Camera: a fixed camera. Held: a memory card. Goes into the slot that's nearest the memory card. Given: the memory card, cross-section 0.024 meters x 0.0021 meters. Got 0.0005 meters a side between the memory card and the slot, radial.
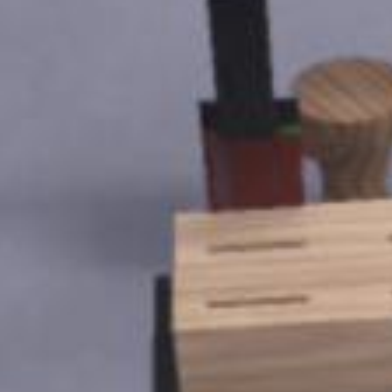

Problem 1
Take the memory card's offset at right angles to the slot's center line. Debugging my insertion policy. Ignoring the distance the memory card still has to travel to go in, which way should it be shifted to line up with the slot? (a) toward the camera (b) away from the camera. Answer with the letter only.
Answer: a

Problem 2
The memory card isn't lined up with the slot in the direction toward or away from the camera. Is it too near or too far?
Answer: Too far

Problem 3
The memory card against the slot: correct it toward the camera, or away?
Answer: toward the camera
